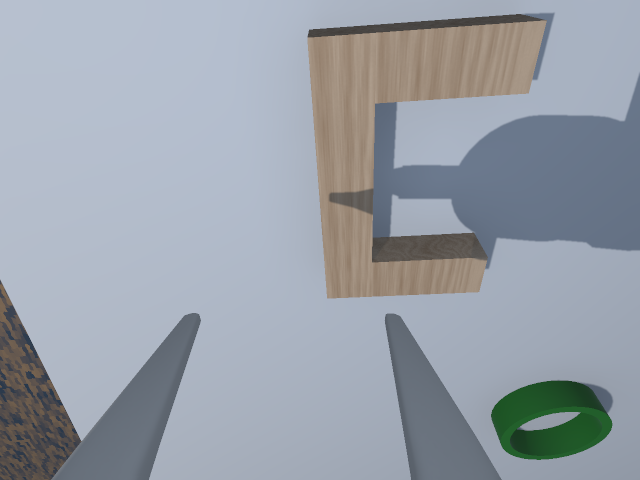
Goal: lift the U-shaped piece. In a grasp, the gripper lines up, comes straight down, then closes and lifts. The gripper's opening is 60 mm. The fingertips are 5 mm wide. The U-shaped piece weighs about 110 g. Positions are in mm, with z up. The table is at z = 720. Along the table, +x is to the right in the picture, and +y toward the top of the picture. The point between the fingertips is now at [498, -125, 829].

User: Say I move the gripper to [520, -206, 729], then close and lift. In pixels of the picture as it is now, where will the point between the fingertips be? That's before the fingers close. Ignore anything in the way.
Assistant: [340, 288]

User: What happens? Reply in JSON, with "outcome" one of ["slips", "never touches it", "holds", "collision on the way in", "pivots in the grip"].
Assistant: {"outcome": "never touches it"}

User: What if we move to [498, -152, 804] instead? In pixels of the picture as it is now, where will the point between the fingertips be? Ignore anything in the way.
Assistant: [299, 318]
